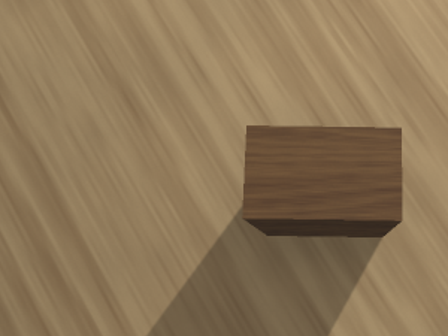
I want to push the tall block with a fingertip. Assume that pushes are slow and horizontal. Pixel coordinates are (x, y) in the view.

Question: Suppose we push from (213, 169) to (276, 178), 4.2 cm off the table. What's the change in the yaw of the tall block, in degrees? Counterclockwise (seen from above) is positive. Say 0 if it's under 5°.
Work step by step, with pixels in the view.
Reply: In the view, it goes mostly right.
The center of mass is at (324, 189). Projected to the push's height, it's at (324, 184).
The push's line passes through the center of mass.
Pushing right, through the center of mass, slides it with almost no turn.
Answer: 0
